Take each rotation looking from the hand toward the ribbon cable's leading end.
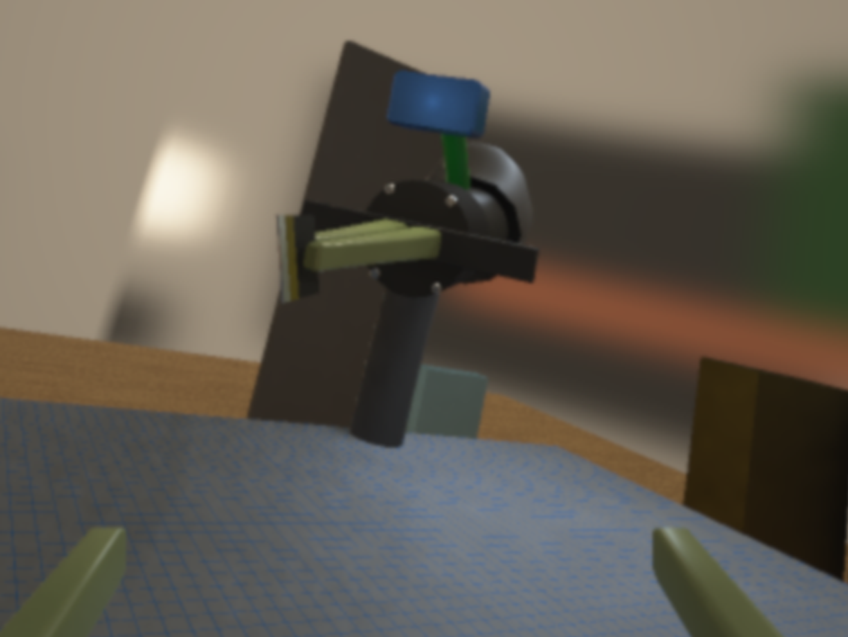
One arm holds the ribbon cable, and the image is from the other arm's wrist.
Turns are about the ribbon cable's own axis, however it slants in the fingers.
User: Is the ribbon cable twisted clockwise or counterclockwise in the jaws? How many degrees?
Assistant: clockwise, 17°
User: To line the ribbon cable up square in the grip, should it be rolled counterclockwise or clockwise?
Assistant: counterclockwise
